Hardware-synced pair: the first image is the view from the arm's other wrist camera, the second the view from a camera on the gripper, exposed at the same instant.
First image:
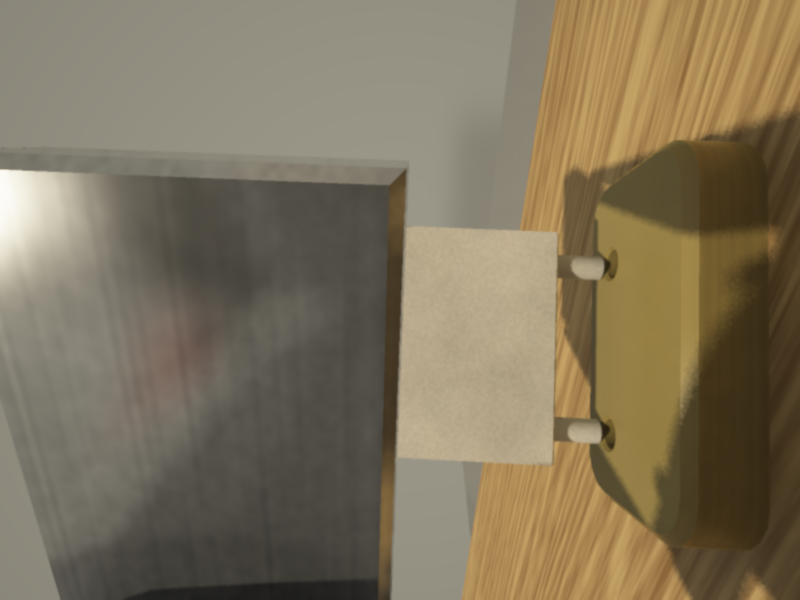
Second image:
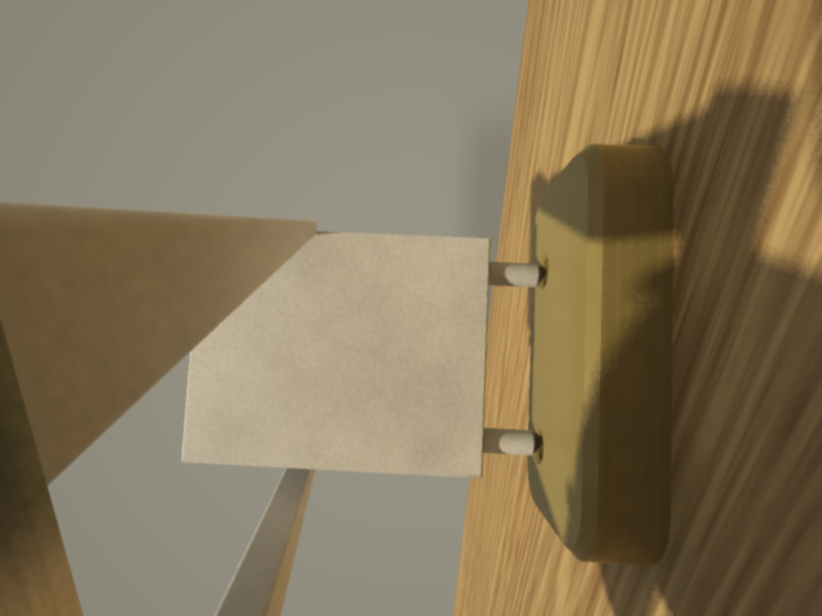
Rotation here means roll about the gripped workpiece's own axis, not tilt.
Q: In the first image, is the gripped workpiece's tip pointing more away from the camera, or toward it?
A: Away
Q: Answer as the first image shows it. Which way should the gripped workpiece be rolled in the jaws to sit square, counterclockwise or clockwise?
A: Clockwise
